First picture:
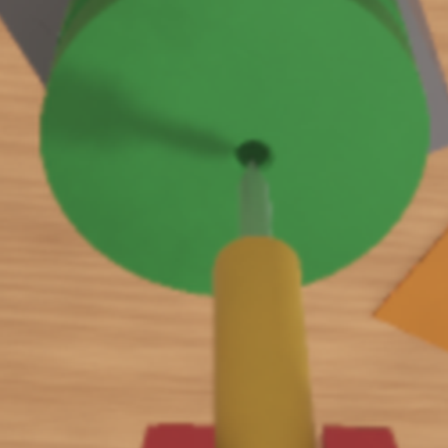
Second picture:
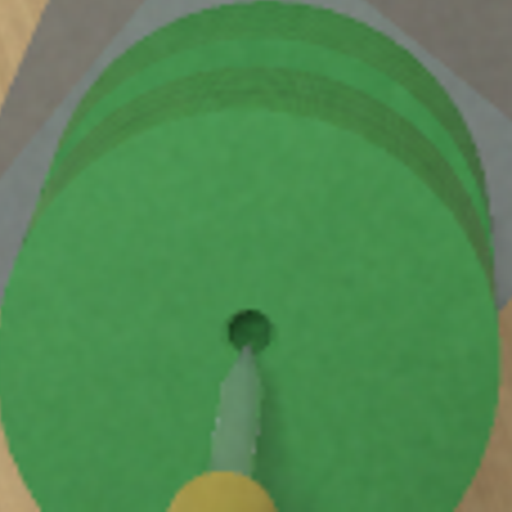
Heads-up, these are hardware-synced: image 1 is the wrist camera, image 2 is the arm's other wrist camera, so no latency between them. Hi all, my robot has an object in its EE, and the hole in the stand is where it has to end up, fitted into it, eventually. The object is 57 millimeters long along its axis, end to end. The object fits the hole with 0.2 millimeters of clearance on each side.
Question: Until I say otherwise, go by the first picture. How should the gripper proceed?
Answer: It's lined up and straight, so slide it straight in.
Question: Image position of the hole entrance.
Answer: (252, 157)
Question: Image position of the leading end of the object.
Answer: (251, 162)
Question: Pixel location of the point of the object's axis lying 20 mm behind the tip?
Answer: (257, 285)
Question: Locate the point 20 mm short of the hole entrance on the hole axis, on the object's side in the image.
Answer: (256, 279)
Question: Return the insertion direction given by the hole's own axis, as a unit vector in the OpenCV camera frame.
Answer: [-0.01, -0.57, 0.83]
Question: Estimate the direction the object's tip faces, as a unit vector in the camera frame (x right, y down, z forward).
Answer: [-0.01, -0.56, 0.83]
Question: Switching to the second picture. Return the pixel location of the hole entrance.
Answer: (249, 337)
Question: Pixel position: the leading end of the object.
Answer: (248, 347)
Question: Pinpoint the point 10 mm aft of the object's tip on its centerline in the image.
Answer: (234, 443)
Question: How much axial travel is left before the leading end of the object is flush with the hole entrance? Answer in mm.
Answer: 1.1 mm
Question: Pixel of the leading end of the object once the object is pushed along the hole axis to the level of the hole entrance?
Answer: (249, 338)
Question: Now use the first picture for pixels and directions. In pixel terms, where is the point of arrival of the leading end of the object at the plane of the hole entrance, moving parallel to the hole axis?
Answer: (251, 156)
